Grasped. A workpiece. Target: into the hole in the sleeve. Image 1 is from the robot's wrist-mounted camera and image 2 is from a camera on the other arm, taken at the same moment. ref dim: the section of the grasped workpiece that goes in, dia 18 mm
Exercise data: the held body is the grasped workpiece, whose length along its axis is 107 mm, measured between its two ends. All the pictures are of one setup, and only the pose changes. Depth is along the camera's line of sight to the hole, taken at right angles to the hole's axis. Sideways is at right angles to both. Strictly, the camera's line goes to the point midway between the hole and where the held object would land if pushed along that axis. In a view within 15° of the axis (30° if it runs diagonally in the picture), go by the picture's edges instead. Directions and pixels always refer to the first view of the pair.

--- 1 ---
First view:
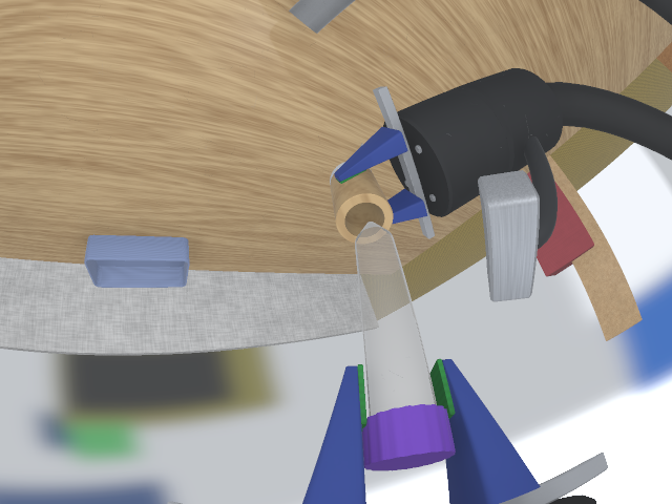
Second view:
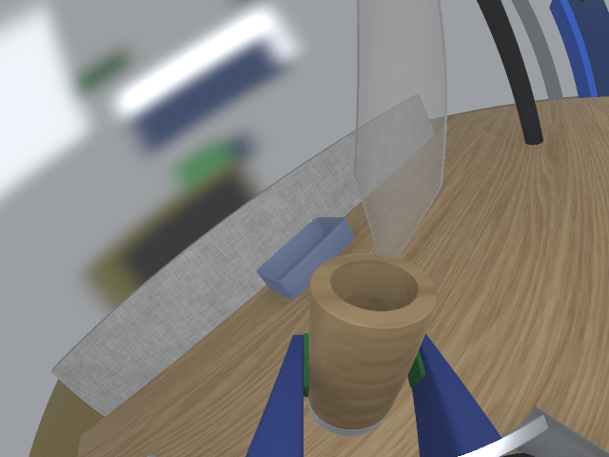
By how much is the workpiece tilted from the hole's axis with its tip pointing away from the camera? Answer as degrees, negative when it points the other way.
+1
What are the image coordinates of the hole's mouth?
(364, 220)

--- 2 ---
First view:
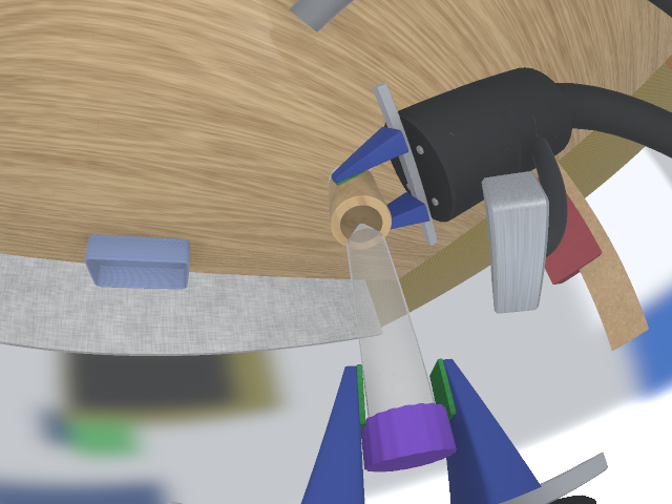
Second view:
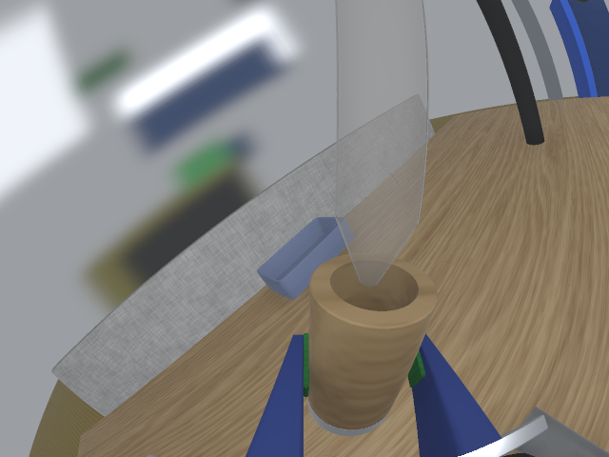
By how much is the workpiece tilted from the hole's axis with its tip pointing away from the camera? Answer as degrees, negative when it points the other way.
0
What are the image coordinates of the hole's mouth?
(361, 224)

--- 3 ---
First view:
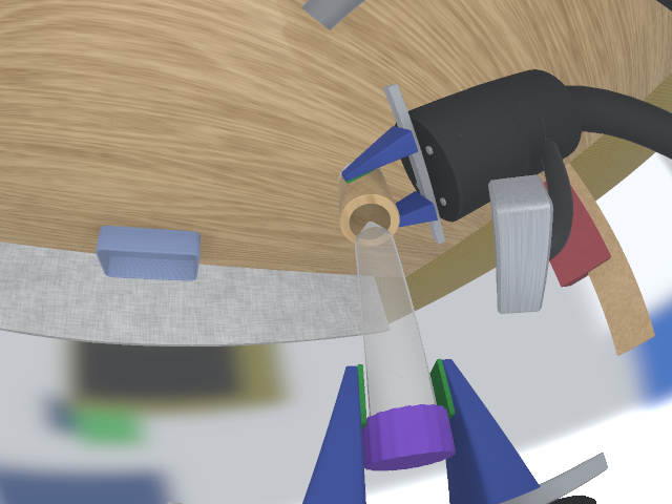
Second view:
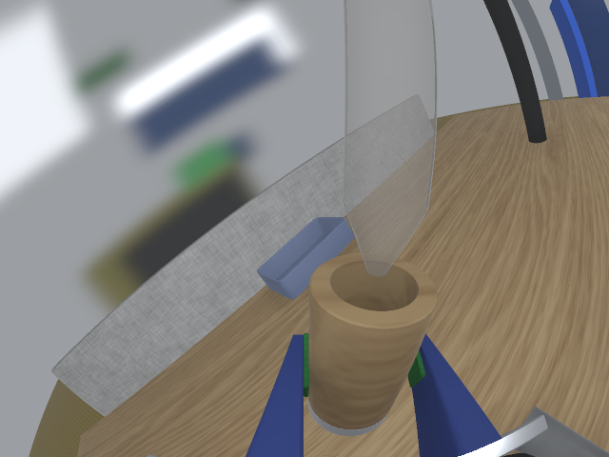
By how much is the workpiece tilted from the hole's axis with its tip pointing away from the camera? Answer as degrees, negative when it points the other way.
0
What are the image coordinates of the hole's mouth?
(370, 222)

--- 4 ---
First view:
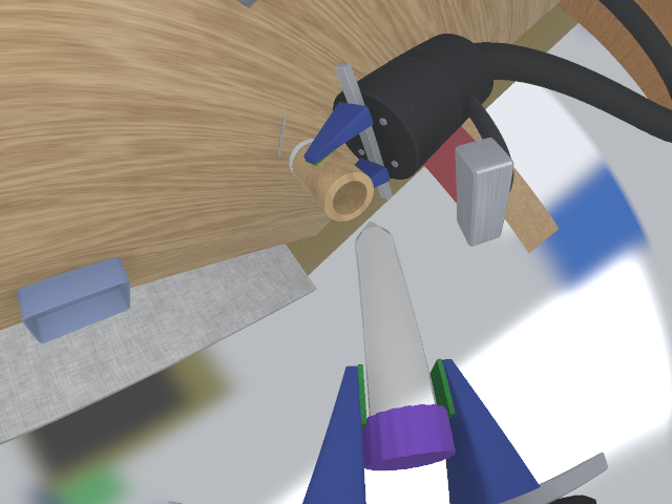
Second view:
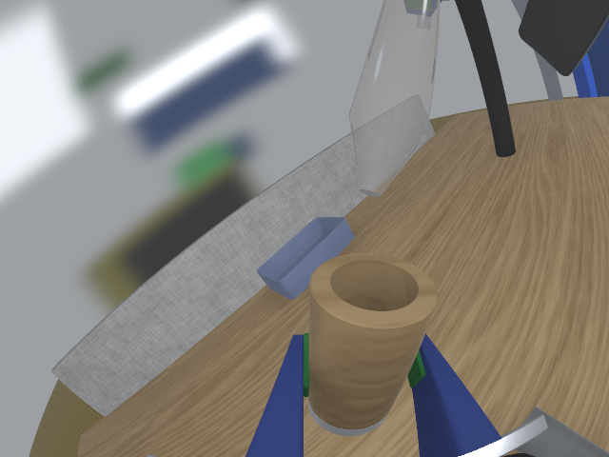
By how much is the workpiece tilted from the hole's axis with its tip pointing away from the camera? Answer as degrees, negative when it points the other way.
+24
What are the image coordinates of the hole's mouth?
(350, 198)
